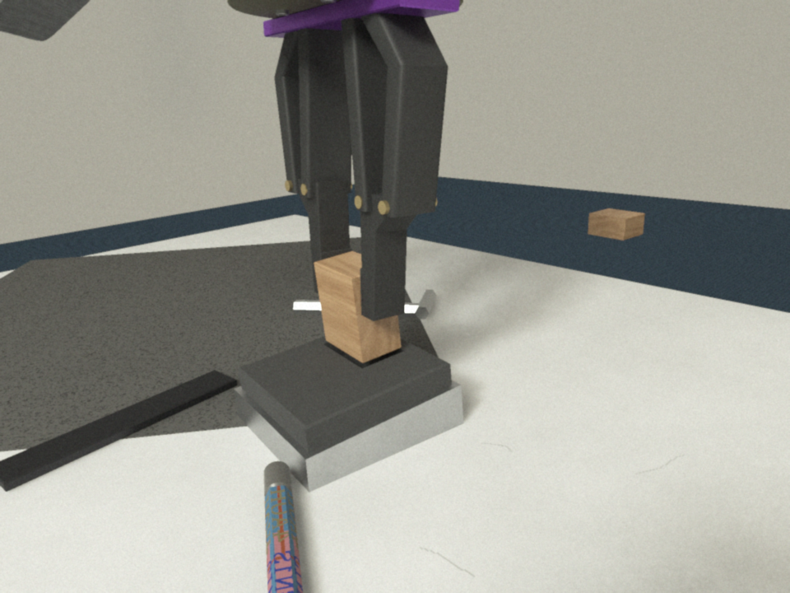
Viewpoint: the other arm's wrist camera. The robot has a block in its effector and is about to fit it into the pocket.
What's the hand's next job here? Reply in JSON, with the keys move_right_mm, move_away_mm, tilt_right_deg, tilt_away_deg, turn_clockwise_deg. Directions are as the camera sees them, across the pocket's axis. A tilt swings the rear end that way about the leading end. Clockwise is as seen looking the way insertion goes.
{"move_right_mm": -0.2, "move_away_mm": 0.1, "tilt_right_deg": 0, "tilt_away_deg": 0, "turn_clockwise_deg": 0}
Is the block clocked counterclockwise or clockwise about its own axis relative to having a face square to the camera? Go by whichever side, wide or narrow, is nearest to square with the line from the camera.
counterclockwise
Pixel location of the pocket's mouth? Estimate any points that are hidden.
(362, 347)
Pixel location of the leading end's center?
(362, 344)
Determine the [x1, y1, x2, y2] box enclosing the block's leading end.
[326, 327, 401, 363]
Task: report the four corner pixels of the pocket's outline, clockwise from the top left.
(322, 344), (363, 329), (404, 350), (362, 368)
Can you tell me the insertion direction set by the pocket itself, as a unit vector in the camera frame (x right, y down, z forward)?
[0.10, 0.93, 0.36]
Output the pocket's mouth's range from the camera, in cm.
25.4 cm
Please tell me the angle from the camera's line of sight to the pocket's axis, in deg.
64°
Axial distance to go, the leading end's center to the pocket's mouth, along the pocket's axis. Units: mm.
1.4 mm
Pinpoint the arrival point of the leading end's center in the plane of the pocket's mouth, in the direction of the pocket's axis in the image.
(363, 347)
